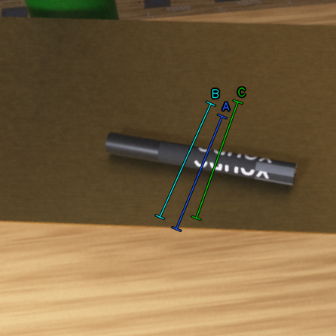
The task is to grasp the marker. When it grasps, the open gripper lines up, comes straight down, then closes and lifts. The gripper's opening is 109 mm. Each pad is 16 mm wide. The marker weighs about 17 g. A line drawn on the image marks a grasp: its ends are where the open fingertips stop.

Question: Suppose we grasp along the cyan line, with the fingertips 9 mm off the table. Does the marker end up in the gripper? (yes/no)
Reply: yes
